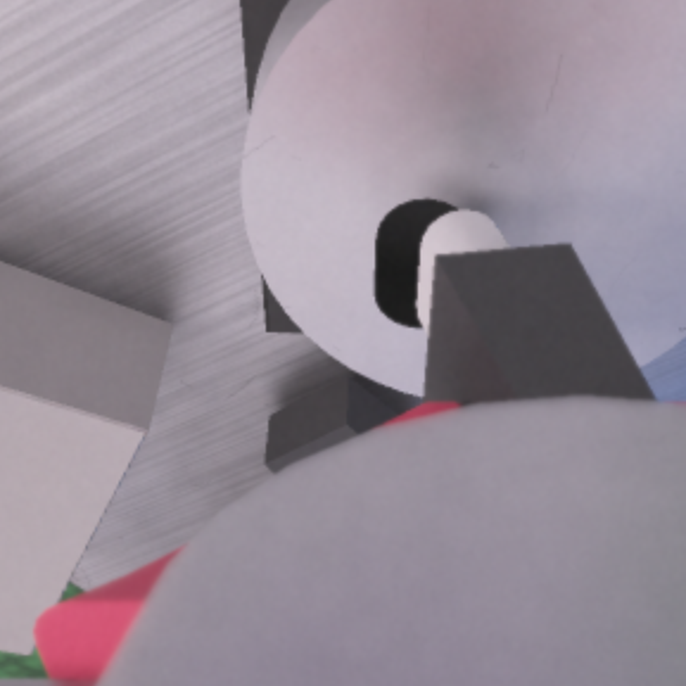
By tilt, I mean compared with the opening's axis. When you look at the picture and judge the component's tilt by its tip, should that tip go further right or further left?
The tip should go further right.
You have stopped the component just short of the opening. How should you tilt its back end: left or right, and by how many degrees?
Left, 15°
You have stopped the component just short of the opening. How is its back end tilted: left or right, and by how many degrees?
Right, 15°
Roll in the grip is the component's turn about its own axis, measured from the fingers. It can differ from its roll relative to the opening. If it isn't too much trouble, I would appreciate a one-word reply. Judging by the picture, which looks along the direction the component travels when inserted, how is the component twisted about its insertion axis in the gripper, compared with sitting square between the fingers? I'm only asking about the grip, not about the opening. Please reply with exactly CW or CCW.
CW
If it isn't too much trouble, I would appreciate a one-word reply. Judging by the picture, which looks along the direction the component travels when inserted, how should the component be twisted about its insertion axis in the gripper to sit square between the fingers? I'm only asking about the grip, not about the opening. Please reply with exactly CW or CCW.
CCW
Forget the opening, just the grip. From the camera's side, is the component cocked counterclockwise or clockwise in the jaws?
clockwise
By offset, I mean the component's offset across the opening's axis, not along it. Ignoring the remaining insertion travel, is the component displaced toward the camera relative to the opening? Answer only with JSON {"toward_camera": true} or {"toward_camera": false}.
{"toward_camera": true}
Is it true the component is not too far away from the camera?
Yes
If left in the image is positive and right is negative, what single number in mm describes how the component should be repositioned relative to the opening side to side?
+5 mm
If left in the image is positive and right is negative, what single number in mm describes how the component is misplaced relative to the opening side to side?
-5 mm
